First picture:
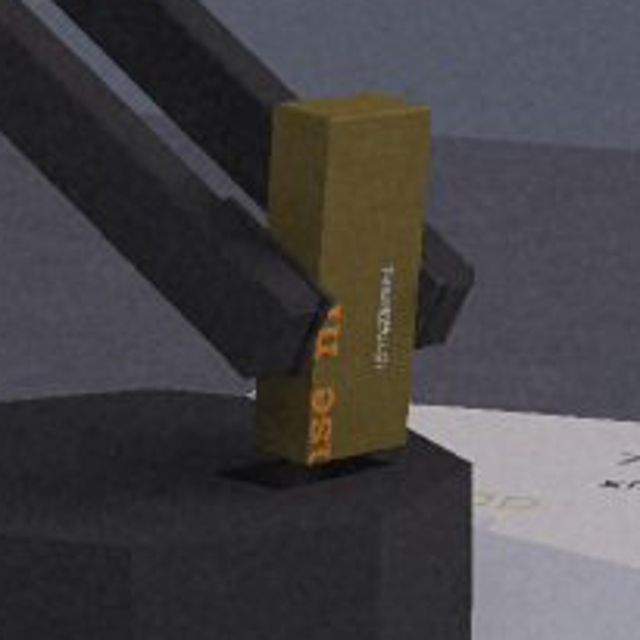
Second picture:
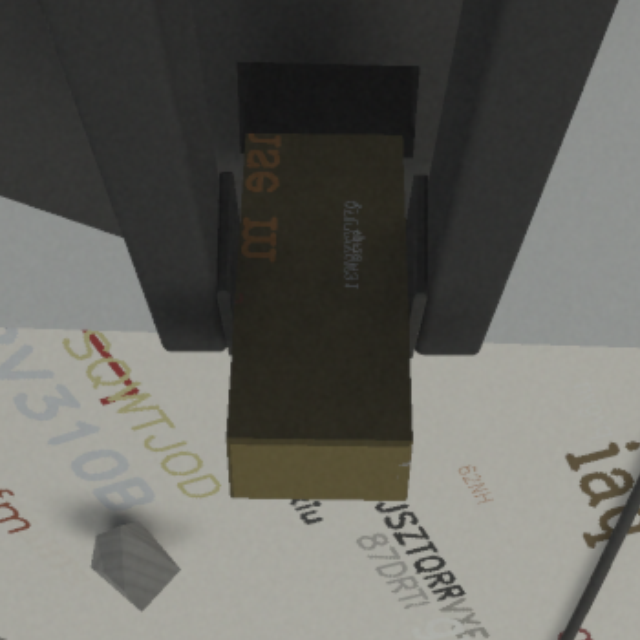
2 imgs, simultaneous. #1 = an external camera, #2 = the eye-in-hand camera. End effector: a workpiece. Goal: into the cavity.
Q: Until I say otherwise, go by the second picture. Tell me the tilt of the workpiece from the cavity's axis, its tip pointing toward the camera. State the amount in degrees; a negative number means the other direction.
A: 4
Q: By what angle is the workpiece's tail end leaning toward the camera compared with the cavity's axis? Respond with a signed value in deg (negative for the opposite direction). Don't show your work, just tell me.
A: -4
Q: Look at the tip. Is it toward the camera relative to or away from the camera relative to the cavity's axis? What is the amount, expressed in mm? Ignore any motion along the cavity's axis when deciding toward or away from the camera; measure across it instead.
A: 4.6 mm away
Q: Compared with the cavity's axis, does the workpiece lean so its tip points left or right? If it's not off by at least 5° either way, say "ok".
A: ok
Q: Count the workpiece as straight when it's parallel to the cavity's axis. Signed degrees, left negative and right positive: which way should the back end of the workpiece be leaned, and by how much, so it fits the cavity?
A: -2°
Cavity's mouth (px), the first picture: [303, 468]
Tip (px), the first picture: [329, 448]
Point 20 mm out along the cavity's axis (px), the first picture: [302, 308]
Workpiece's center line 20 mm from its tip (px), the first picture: [340, 288]
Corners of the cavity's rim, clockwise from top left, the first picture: [210, 474], [326, 446], [395, 463], [280, 491]
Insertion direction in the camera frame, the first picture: [-0.04, 0.96, 0.27]
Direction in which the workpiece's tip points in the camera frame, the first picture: [-0.12, 0.95, 0.29]
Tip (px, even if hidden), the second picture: [323, 164]
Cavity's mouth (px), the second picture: [327, 111]
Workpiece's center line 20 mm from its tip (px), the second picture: [321, 296]
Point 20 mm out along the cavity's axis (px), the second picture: [320, 227]
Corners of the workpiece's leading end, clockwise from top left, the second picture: [249, 133], [398, 135], [394, 194], [252, 192]
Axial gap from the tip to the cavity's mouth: 3.4 mm
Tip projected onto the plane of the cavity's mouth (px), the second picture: [324, 145]
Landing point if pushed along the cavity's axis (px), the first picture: [329, 475]
